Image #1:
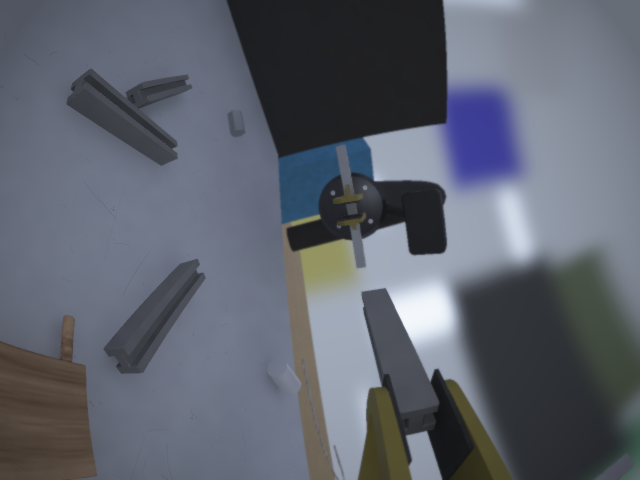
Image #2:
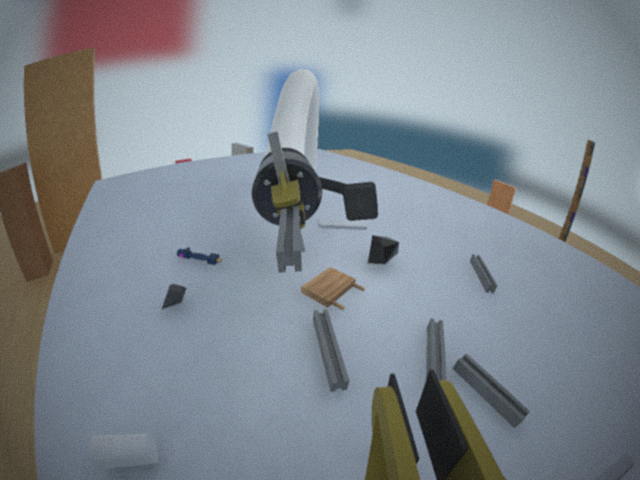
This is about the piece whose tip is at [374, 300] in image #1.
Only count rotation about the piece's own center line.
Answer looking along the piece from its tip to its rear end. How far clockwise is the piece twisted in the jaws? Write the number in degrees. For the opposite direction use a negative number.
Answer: 9
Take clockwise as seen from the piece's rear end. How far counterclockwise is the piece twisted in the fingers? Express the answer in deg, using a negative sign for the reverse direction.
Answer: 9
